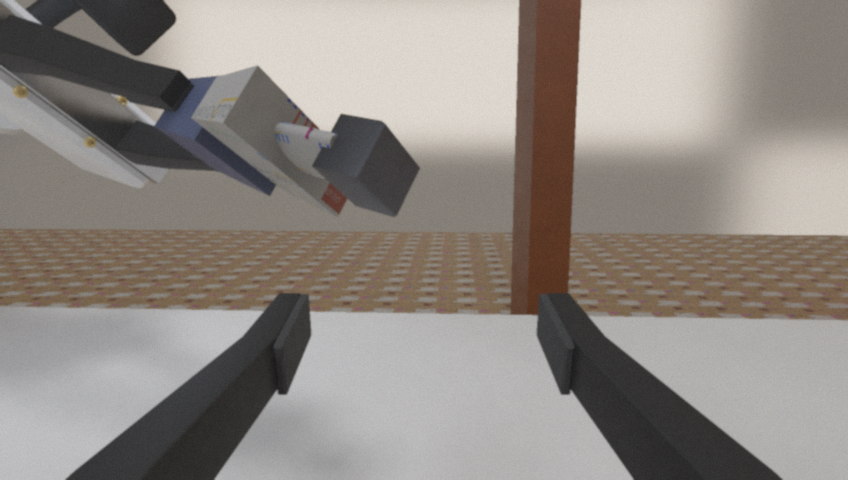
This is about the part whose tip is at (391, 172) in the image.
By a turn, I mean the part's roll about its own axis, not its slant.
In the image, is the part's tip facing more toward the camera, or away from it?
Toward

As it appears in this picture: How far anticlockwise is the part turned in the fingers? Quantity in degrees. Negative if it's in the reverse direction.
4

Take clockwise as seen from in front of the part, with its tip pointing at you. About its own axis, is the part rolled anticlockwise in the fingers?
Yes

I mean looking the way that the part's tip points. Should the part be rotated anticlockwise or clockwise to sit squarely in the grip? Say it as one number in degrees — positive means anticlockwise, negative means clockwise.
4

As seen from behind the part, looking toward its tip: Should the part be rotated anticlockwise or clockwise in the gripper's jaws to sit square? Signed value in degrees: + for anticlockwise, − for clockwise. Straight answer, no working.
4
